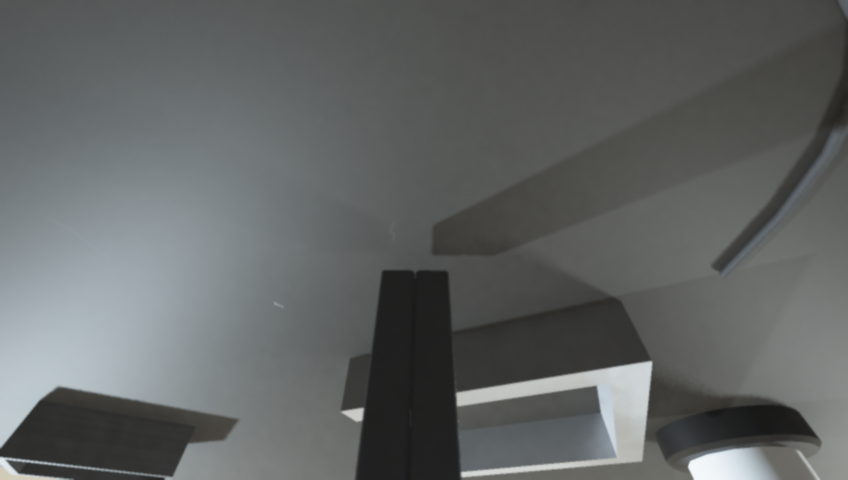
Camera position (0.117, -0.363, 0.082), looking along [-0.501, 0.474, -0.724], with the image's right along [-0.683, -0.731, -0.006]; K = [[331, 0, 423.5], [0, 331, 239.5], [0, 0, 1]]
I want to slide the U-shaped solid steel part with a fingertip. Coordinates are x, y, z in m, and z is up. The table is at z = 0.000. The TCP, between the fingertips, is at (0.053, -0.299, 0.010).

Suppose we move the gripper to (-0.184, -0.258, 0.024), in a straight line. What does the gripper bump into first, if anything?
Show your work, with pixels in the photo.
Path of the gripper's tip: (415, 283) to (600, 473)
Height above the table: 0.010 m to 0.024 m
After 0.045 m, a finger hits the U-shaped solid steel part at (502, 385).
Answer: The U-shaped solid steel part

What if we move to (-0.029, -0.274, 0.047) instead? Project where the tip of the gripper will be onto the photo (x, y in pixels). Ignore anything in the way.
(504, 469)

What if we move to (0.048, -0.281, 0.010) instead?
(389, 310)

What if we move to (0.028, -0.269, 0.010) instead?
(405, 341)

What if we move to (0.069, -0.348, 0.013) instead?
(512, 181)

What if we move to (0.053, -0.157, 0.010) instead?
(229, 394)
